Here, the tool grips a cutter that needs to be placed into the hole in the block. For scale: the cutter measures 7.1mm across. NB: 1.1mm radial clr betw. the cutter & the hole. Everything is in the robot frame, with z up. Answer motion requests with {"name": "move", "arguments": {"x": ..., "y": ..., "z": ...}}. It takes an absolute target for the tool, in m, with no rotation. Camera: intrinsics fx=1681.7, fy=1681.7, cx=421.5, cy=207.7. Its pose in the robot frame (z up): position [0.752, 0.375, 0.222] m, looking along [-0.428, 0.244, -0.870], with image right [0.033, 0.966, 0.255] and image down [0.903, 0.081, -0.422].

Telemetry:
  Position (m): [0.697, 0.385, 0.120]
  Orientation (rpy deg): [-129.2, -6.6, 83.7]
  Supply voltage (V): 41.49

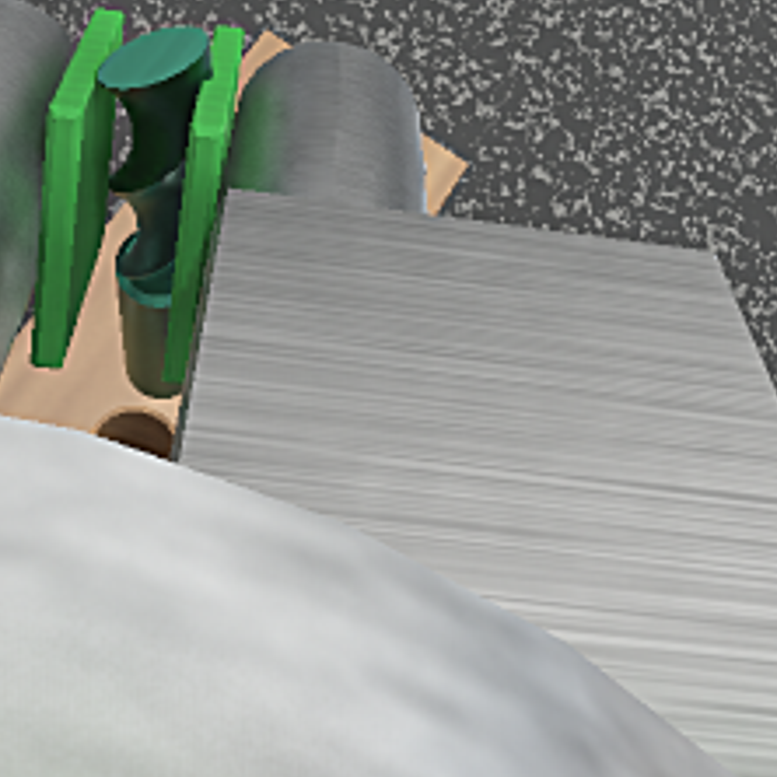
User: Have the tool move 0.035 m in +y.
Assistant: {"name": "move", "arguments": {"x": 0.697, "y": 0.420, "z": 0.120}}
